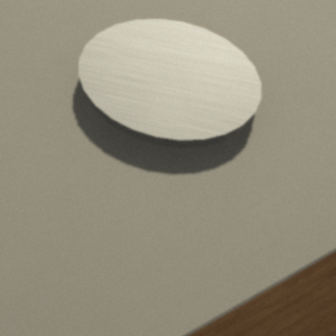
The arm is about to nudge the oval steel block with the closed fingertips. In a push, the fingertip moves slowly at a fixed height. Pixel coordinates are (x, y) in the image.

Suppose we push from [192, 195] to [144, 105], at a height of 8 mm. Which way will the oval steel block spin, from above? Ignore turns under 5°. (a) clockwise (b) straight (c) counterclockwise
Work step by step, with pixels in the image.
In the image, it goes mostly up.
The center of mass is at [169, 83].
The push's line passes left of the center of mass.
Pushing up, left of the center of mass, turns it clockwise.
Answer: a
